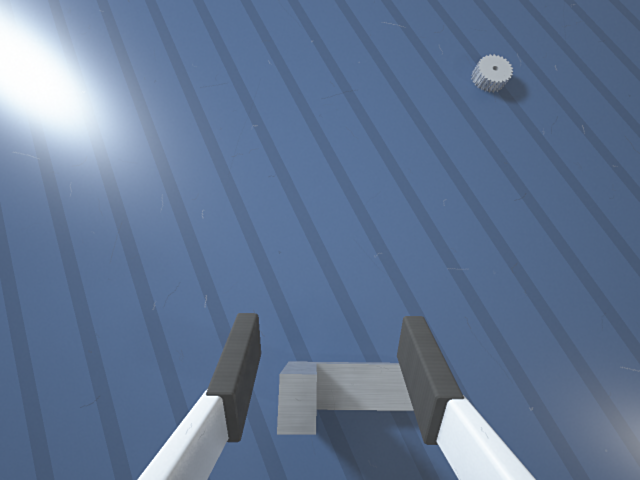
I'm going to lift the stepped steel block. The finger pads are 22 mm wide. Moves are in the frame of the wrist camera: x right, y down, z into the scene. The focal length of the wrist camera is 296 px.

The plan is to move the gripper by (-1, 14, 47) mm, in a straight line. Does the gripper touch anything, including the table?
No

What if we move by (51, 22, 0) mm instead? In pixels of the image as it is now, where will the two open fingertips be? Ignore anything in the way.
(371, 381) and (510, 383)

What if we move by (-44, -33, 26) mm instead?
(188, 259) and (305, 261)

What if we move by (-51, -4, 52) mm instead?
(196, 302) and (297, 304)

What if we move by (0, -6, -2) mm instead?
(259, 322) and (400, 325)
